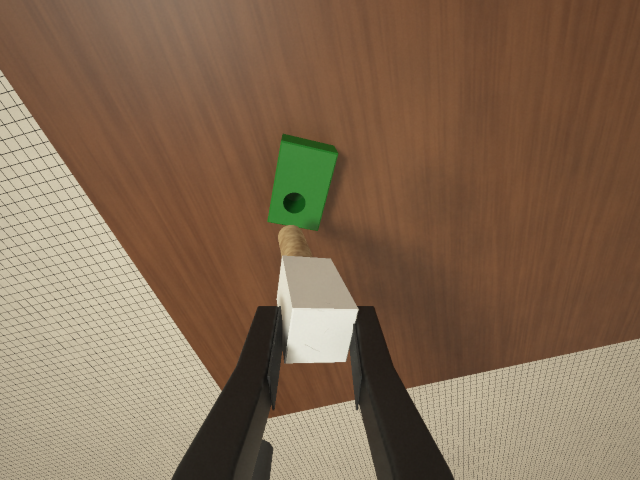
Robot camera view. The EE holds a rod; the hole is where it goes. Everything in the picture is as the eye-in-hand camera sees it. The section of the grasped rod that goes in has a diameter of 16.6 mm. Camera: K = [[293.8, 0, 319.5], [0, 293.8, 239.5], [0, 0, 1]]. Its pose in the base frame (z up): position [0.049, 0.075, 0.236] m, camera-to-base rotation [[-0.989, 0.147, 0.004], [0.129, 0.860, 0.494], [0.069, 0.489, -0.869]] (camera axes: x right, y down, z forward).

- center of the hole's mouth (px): (294, 203)
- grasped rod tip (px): (290, 236)
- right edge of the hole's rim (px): (305, 203)
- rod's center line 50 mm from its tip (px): (301, 272)
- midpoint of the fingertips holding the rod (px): (316, 322)
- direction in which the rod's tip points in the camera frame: [-0.20, -0.36, 0.91]
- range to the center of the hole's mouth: 22.5 cm
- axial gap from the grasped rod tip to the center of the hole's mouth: 39.7 mm
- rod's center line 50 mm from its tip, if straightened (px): (289, 284)
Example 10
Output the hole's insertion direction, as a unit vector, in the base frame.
[0.00, 0.00, -1.00]
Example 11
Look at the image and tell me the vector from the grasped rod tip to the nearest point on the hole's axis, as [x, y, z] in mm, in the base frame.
[-3.3, -7.0, 0.0]
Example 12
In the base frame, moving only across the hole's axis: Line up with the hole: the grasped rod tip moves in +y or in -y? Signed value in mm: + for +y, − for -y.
-7.0
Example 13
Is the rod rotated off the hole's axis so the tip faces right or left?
left
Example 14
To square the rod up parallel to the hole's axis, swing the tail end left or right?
left
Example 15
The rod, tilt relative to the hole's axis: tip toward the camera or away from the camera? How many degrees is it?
away, 8°
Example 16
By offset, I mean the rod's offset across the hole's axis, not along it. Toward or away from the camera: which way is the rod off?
Away from the camera
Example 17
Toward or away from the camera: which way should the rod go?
Toward the camera
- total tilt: 11°
